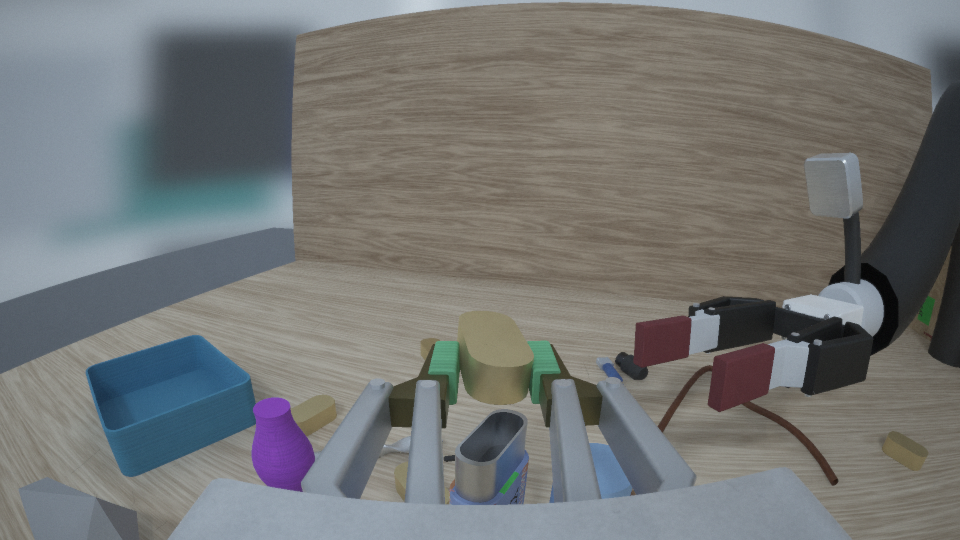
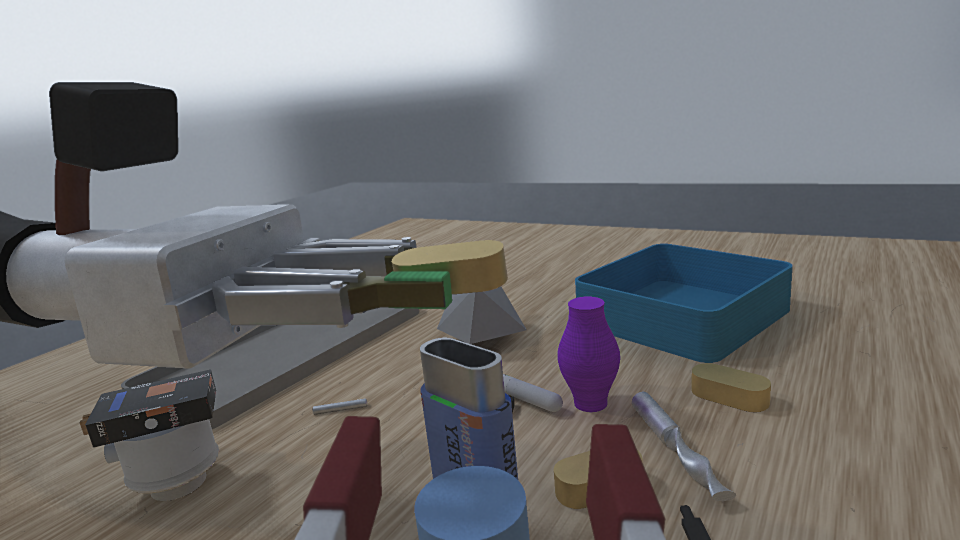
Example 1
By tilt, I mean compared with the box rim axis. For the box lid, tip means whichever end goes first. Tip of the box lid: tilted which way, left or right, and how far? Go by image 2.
3° to the right
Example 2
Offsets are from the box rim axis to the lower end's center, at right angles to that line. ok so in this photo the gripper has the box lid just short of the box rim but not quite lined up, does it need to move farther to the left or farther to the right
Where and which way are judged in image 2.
farther to the left
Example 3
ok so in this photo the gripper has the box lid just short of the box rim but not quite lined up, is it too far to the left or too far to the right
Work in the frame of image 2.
too far to the right
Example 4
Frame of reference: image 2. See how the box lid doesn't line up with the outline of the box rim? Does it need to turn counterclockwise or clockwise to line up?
clockwise
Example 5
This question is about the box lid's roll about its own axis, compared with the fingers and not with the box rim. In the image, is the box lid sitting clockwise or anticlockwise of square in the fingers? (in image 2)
anticlockwise
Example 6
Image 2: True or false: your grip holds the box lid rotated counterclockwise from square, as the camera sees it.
True
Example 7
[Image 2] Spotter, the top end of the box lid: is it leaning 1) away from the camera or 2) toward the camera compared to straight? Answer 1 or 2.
2
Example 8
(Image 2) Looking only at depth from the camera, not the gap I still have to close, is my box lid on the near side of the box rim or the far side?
It's on the far side.
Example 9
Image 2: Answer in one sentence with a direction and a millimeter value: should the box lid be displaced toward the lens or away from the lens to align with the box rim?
It should be displaced 2.7 mm toward the lens.
